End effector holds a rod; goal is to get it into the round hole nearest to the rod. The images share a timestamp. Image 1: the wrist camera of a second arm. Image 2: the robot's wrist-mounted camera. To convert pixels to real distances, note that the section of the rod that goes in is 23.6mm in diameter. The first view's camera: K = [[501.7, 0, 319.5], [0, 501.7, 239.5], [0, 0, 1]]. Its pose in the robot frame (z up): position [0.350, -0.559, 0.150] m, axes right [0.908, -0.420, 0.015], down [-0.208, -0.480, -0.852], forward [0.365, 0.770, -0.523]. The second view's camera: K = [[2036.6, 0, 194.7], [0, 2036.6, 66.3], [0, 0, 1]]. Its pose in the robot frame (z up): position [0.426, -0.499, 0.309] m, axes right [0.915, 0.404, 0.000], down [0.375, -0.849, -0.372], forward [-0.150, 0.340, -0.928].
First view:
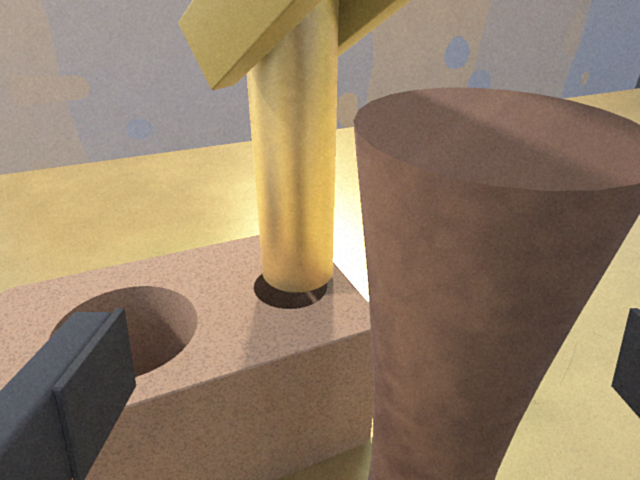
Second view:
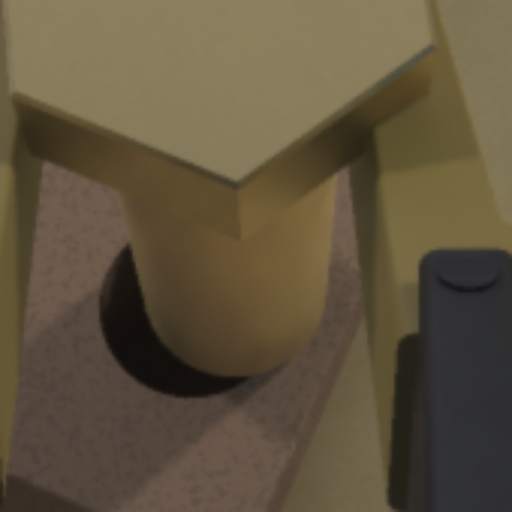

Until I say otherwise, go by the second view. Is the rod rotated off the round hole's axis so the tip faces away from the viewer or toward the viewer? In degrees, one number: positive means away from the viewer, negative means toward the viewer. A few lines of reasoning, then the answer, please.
If it were straight, the rod would be seen about 16° from end-on
It's seen about 15° from end-on
Its top leans 16 - 15 = 1° toward the viewer, so its tip points away from the viewer
Final answer: 1
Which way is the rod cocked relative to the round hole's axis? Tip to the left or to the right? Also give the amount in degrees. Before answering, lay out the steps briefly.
Tip at [235, 290]
50 mm back along its center line: [226, 171]
If it were straight, that would be at [244, 164]
The difference has a component of 17.5 px to the left
At about 9.35 px/mm, that's 17.5 / 9.35 = 1.9 mm
Its top leans asin(1.9 / 50) = 2° that way, so its tip points to the right
Final answer: 2° right
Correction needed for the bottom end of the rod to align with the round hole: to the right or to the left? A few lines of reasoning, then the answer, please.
Tip at [235, 290], round hole at [191, 307]
Gap along the axis ≈ 0.5 mm
Pushed straight in, it lands at [235, 291]
Its miss has a component of 43.7 px to the right
Scale that way ≈ 7.7 px/mm
Offset = 43.7 / 7.7 = 5.7 mm
Final answer: left
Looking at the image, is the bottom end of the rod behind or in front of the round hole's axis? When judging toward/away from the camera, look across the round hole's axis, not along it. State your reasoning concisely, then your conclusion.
The second view: tip at [235, 290], round hole at [191, 307]
The first view: tip at [298, 274], round hole at [290, 285]
Let g be the gap along the axis, d the offset away from the second view's camera, and s the offset to the right in the second view
s ≈ 5.7 mm
In the second view it looks 2.1 mm out along the axis: 0.26 g + 0.96 d - 0.04 s = 2.1
In the first view it looks 3.8 mm out along the axis: 0.8 g + 0.44 d + 0.41 s = 3.8
Solving: g = 0.6 mm, d = 2.3 mm
Final answer: behind
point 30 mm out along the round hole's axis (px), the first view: [289, 203]
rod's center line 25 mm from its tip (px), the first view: [296, 209]
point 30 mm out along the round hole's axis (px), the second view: [190, 239]
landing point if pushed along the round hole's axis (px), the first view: [298, 275]
